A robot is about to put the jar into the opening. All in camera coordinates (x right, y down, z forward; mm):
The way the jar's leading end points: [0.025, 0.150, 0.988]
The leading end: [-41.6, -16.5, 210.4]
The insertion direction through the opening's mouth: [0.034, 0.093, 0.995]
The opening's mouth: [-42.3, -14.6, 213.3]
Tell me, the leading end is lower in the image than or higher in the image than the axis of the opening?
Higher
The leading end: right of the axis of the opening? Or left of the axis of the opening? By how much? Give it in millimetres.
1 mm right
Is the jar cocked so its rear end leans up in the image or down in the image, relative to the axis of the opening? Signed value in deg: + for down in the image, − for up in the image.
-3
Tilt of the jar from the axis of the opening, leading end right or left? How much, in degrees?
0°
